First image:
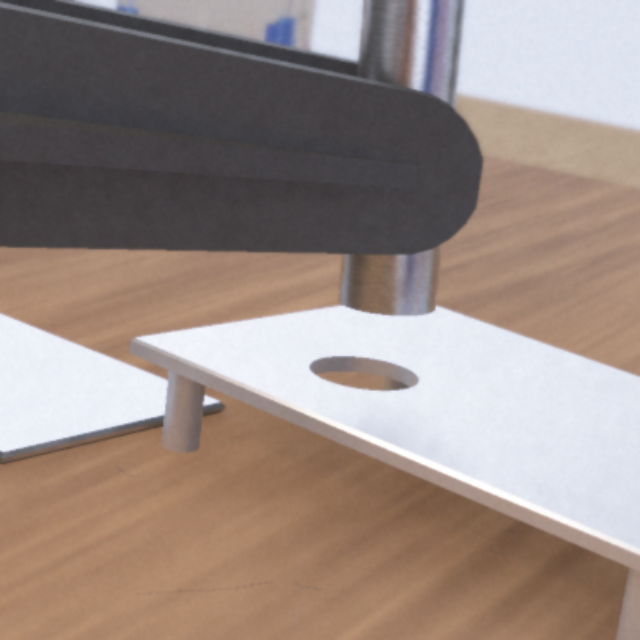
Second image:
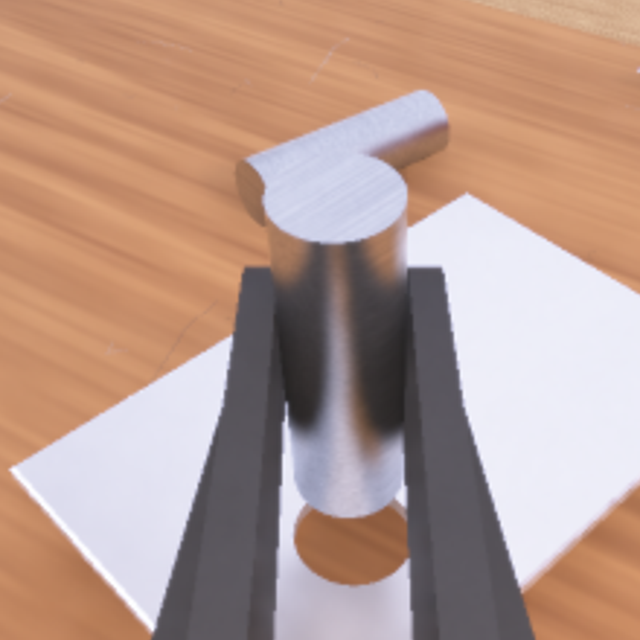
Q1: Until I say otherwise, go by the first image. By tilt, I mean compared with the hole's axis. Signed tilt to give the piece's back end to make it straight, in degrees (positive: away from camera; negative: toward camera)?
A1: -2°
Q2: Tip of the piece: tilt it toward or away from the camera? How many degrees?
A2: Away, 2°
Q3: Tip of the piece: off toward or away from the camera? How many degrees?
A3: Toward, 2°
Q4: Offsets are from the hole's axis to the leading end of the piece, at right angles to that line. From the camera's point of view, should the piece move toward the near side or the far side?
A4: Toward the near side.
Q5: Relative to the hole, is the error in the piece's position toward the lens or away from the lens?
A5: Away from the lens
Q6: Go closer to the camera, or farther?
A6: Closer.
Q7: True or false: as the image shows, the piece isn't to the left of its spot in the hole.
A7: True
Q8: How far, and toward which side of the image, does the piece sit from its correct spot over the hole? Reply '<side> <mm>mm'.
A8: right 2mm
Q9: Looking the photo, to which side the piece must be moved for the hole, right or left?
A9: Left
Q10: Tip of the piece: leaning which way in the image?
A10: Right
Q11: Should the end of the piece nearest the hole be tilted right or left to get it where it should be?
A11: left
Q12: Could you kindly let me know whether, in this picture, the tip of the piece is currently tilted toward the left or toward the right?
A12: The tip is tilted toward the right.
